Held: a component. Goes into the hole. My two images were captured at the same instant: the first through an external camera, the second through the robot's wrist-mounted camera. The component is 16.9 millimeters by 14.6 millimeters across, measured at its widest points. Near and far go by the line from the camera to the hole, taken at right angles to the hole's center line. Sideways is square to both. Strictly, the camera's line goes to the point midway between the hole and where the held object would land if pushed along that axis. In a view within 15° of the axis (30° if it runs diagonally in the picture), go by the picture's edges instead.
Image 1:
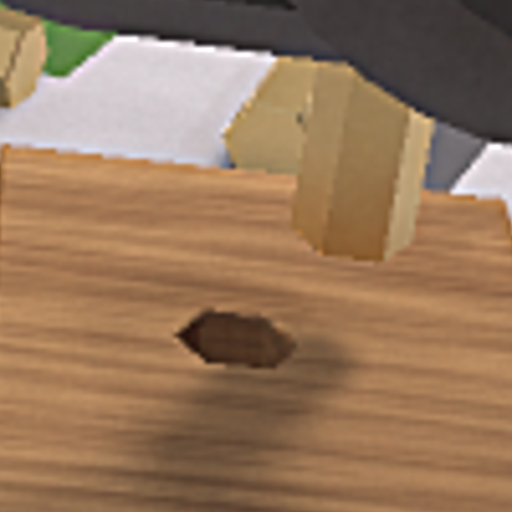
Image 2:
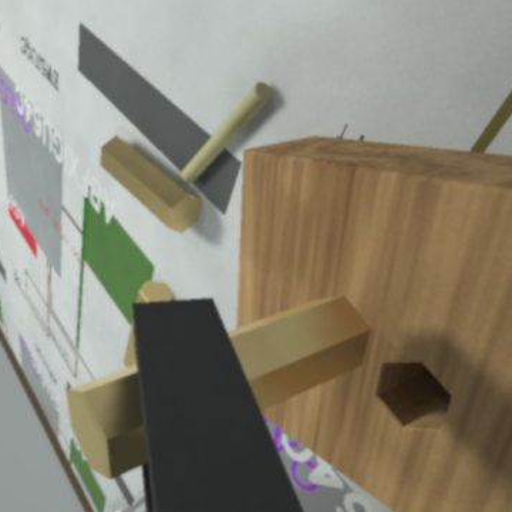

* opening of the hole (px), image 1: [236, 339]
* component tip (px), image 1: [349, 238]
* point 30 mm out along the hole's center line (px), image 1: [268, 137]
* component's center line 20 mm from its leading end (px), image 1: [373, 105]
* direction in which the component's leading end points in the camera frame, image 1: [-0.12, 0.90, 0.41]
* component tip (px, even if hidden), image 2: [338, 331]
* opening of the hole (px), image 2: [411, 396]
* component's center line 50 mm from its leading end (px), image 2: [129, 416]
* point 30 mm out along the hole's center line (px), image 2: [309, 450]
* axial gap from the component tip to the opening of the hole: 11.4 mm
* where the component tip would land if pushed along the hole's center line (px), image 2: [375, 315]
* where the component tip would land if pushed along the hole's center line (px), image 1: [337, 311]

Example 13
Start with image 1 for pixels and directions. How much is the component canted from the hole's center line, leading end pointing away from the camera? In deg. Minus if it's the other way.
0
